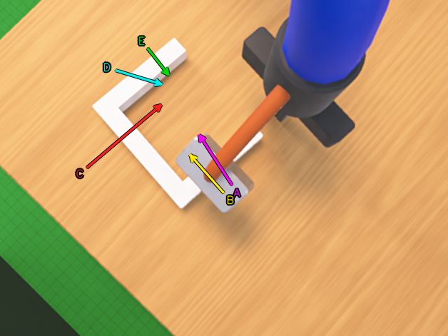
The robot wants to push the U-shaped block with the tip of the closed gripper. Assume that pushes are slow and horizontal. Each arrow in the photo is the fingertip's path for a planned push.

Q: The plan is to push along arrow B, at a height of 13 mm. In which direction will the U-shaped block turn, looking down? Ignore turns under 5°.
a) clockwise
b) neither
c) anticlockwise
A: b
